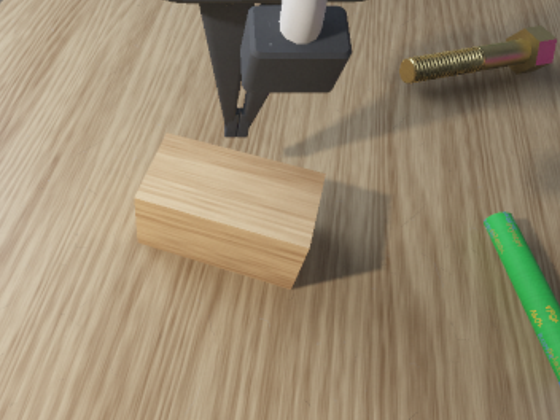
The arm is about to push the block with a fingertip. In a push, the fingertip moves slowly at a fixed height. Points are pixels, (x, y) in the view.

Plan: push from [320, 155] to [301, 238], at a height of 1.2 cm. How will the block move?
It slides, and turns clockwise by about 25° (seen from above).
